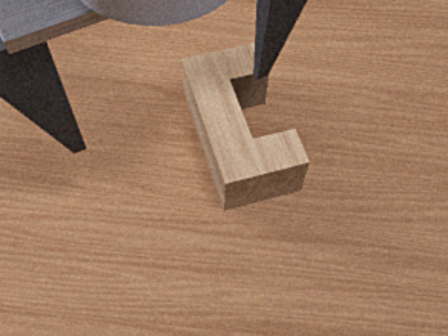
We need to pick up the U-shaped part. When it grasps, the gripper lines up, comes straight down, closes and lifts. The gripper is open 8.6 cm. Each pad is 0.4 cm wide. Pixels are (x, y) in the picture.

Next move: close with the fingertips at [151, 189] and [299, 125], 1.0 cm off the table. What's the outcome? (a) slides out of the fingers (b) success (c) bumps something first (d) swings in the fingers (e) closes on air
b
